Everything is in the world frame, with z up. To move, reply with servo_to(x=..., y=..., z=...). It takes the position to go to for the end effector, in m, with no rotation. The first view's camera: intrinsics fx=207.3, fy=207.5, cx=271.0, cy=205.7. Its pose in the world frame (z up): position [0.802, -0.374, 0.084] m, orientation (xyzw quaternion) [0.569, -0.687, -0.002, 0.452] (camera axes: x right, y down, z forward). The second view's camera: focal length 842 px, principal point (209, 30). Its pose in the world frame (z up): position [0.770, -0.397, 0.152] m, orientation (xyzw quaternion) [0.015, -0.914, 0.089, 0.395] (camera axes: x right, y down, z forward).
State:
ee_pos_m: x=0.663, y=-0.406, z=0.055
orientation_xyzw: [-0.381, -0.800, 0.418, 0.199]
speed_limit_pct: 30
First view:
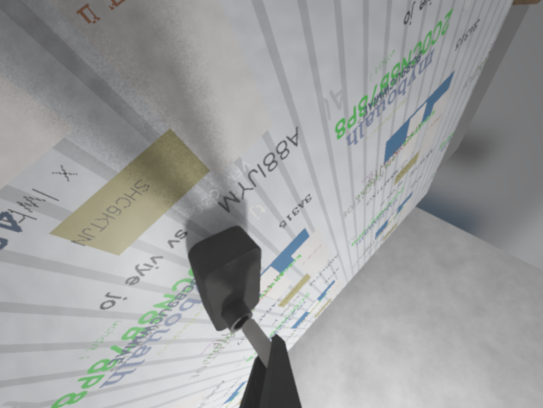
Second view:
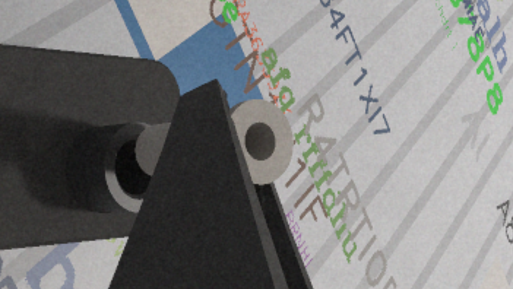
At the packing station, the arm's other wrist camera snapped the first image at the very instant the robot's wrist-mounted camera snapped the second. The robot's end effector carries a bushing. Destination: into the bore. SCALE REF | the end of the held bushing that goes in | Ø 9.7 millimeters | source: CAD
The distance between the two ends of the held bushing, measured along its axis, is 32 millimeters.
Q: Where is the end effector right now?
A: x=0.663, y=-0.406, z=0.055
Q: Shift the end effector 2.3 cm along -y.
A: servo_to(x=0.663, y=-0.429, z=0.055)
